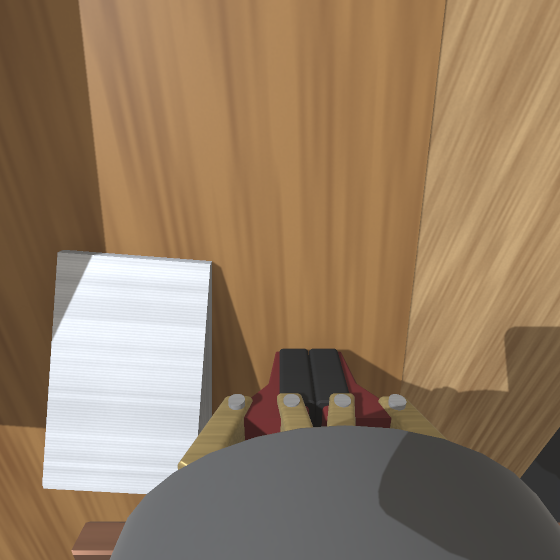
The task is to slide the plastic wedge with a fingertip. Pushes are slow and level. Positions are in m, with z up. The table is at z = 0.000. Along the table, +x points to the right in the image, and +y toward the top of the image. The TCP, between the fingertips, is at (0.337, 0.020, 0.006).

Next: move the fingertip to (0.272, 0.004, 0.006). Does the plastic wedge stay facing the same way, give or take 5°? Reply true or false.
false

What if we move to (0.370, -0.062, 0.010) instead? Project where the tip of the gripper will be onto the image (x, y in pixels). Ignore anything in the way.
(375, 529)

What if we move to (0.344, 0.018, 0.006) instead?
(327, 381)
